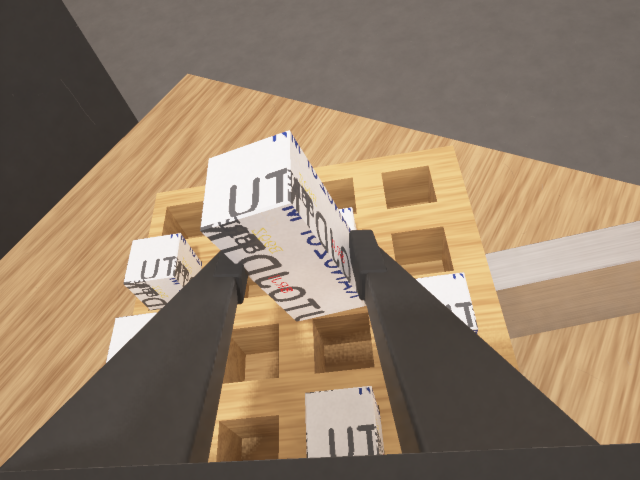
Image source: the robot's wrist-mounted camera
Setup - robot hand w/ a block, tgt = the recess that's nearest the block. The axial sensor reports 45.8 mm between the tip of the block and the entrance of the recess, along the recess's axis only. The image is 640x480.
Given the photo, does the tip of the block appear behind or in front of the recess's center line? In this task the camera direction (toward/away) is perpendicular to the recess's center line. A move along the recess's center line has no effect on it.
in front

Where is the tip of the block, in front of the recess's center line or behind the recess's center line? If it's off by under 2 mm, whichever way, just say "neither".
in front

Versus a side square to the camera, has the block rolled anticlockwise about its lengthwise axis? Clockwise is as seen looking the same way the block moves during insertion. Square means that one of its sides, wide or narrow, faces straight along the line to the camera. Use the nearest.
no

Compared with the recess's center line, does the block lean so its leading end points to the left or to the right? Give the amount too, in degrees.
12 degrees right

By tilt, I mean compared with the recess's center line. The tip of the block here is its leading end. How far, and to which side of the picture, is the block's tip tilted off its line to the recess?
12° to the right

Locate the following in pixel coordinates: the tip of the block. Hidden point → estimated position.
(329, 282)

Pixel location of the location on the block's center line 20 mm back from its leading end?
(299, 244)

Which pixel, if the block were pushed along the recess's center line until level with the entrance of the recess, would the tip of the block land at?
(350, 347)

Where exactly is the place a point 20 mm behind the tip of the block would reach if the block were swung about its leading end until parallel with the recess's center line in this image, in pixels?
(315, 240)

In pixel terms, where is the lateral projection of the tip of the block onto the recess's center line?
(318, 276)
